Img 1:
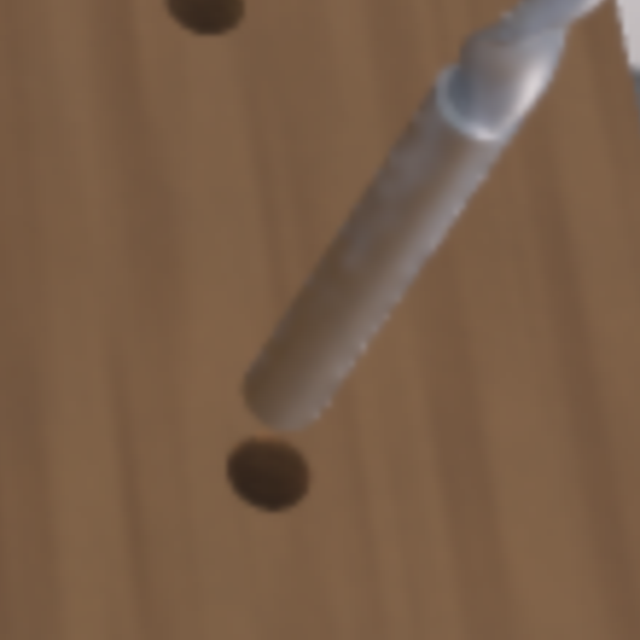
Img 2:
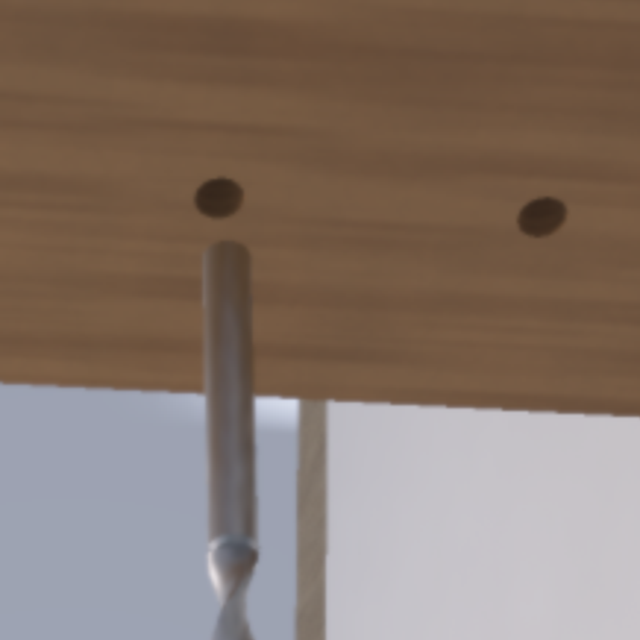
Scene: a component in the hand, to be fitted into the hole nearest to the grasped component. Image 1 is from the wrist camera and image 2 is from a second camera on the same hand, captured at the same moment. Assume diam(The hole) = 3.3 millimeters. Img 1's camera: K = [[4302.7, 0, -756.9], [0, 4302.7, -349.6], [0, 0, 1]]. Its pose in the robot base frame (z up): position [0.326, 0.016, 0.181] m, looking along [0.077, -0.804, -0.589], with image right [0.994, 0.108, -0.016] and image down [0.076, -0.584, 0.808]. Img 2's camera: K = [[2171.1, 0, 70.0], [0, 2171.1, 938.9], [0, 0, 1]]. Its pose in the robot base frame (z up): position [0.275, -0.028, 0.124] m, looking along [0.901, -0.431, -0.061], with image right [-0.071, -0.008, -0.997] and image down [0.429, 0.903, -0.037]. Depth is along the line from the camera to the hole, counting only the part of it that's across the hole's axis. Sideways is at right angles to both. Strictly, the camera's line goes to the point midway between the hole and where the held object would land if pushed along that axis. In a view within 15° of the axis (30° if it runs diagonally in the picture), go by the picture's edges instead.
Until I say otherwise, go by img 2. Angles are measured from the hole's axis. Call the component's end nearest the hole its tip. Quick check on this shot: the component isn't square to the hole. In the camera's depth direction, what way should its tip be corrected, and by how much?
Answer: Away from the camera, 5.4°
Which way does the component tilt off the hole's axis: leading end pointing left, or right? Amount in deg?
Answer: 1.4 deg right
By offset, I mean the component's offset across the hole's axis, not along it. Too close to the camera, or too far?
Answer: Too close.
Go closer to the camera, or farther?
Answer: Farther.
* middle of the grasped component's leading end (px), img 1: [279, 398]
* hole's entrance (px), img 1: [268, 472]
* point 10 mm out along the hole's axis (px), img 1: [321, 354]
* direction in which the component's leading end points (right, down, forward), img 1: [-0.10, 0.58, 0.81]
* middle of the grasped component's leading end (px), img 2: [226, 254]
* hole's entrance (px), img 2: [219, 198]
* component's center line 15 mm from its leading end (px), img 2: [230, 443]
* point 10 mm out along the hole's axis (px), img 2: [225, 306]
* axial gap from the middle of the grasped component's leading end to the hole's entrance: 6.1 mm
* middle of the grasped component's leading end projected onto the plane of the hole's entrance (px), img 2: [222, 189]
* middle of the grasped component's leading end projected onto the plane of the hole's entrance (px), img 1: [248, 469]
